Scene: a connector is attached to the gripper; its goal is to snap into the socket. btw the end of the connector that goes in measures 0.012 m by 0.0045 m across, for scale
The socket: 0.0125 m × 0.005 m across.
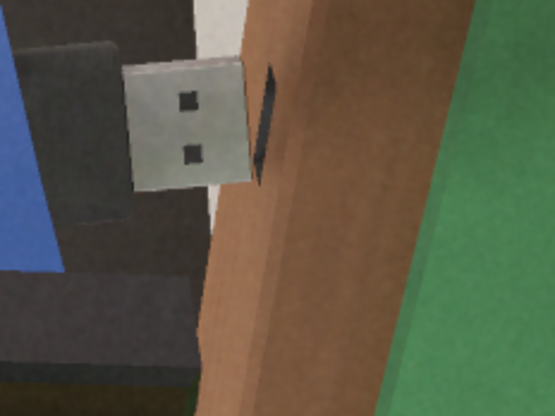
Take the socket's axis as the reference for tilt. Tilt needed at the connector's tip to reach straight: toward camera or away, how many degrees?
Away, 5°
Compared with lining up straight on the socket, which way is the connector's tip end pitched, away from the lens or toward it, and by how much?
Toward the lens, 5°
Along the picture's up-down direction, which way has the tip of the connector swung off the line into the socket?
Upward
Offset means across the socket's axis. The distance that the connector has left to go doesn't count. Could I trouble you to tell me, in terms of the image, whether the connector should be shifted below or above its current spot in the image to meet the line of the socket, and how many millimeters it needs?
Below, 0.6 mm
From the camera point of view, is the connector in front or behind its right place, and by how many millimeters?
In front, 4.9 mm
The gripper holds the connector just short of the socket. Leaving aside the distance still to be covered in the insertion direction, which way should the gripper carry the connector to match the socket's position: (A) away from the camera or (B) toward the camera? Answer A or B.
A
